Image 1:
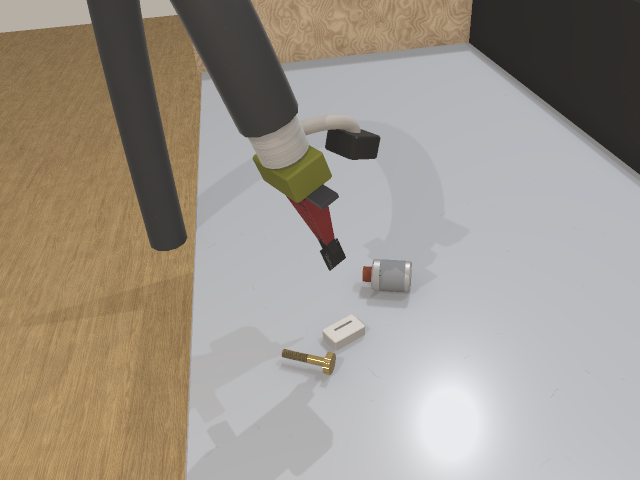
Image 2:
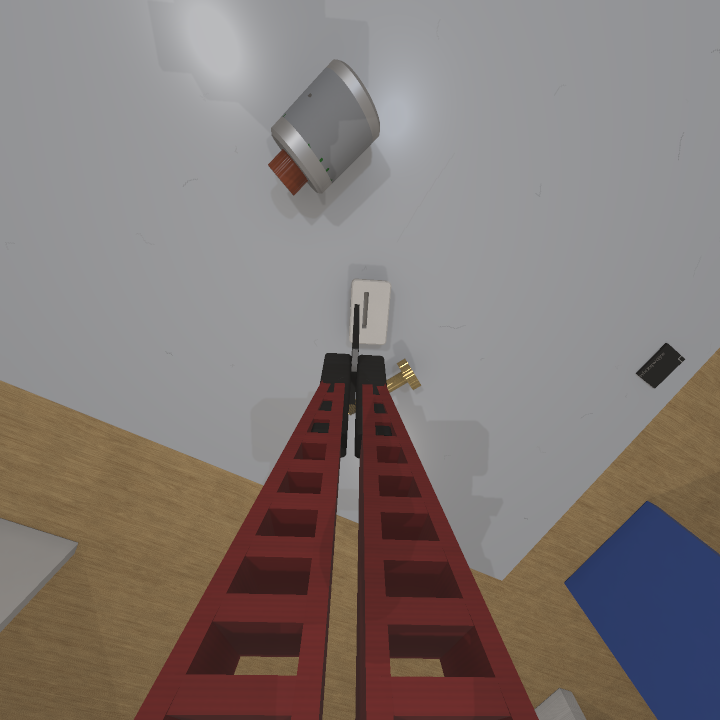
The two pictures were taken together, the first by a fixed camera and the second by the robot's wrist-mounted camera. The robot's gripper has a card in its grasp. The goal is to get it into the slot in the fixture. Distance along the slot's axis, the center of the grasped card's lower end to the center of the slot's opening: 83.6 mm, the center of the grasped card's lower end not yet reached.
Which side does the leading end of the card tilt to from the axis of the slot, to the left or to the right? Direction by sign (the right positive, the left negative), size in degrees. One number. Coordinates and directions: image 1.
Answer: 15.8

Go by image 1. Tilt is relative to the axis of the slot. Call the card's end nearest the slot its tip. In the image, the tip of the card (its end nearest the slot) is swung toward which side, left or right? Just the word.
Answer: right

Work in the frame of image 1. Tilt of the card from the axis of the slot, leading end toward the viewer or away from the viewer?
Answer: away

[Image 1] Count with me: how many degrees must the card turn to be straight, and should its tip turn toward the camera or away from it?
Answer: 9.0 degrees, toward the camera.

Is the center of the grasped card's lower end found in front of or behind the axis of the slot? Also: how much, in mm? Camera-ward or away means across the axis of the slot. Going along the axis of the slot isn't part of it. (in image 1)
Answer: 9.9 mm behind

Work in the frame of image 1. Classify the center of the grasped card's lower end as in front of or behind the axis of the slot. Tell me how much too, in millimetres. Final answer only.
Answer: 9.9 mm behind
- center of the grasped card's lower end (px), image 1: (337, 264)
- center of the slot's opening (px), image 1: (343, 325)
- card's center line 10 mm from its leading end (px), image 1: (334, 258)
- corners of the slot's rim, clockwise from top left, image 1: (333, 329), (350, 320), (352, 321), (335, 330)
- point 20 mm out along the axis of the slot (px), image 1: (342, 312)
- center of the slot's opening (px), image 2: (365, 310)
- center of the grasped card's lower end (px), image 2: (355, 330)
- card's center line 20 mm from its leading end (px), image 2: (354, 357)
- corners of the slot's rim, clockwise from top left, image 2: (364, 291), (369, 292), (366, 328), (361, 328)
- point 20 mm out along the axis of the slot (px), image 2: (367, 315)
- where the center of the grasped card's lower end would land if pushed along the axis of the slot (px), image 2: (351, 304)
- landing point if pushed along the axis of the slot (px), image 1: (340, 319)
